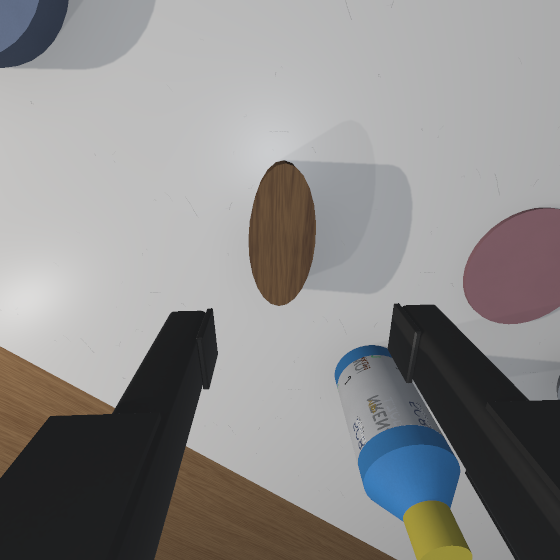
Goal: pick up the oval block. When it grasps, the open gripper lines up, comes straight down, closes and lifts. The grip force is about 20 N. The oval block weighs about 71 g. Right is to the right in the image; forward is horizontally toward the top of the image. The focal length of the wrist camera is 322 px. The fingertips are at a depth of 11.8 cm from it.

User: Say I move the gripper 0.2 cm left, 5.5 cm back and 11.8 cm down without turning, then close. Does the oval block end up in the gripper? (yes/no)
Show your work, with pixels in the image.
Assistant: Open fingertips: (243, 308) and (325, 306)
Their height above the table: 2.4 cm
Way in: clear.
The fingers overlap it by 0.9 cm from their tips.
They meet a corner or a slope.
That's too steep for friction to hold.
Answer: no

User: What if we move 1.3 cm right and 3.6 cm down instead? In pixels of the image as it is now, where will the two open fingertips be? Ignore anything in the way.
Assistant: (256, 288) and (392, 285)

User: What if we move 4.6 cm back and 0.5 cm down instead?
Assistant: (225, 415) and (372, 410)
